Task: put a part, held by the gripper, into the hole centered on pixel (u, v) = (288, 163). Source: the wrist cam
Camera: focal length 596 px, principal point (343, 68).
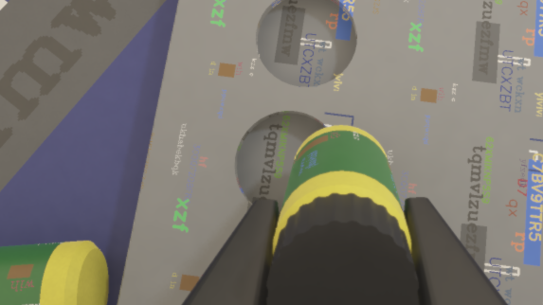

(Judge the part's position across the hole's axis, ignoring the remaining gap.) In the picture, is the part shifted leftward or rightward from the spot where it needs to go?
It's shifted rightward.

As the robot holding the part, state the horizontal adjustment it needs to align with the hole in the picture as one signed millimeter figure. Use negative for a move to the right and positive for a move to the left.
+13 mm

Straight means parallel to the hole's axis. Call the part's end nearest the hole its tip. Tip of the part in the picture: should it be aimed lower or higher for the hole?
lower

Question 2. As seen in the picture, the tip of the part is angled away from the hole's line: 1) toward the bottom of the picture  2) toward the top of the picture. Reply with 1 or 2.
2

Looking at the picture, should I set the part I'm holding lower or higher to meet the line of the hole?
higher
